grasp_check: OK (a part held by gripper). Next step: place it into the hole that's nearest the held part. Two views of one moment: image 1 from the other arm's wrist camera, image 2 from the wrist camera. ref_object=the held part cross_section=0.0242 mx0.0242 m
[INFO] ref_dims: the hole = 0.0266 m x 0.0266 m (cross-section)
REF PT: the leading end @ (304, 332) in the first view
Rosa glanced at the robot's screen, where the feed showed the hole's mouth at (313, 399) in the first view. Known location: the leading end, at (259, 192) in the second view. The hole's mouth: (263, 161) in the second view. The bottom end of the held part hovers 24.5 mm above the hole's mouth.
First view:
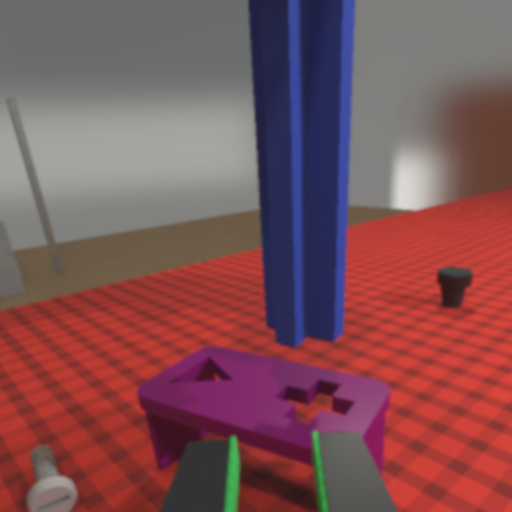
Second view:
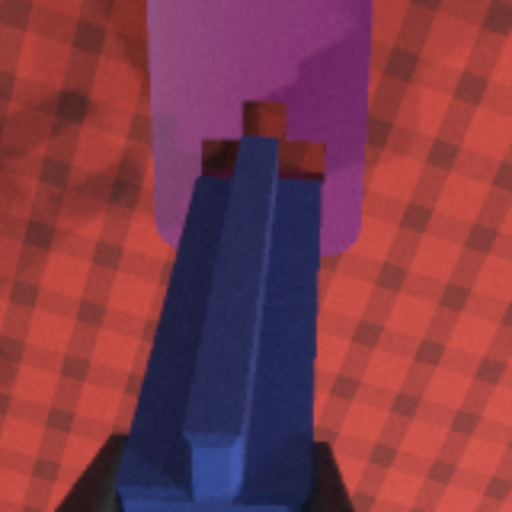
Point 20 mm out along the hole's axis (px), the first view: (312, 347)
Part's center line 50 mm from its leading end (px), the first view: (302, 165)
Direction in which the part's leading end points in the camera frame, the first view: [0.02, 0.89, 0.45]
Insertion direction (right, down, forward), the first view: [0.05, 0.91, 0.42]
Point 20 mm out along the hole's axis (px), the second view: (259, 196)
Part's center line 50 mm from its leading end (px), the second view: (240, 325)
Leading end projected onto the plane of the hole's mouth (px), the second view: (264, 148)
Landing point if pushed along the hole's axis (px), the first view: (306, 397)

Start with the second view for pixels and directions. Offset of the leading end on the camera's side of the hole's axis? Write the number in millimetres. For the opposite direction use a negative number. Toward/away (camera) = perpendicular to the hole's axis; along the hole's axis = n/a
3

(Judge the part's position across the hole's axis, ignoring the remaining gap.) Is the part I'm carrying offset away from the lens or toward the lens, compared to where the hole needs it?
It's offset toward the lens.

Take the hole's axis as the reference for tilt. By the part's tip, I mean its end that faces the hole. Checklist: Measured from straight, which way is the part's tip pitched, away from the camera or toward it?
The tip is pitched 3° toward the camera.

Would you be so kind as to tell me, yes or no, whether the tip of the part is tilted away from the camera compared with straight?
No

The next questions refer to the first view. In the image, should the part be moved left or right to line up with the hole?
Right
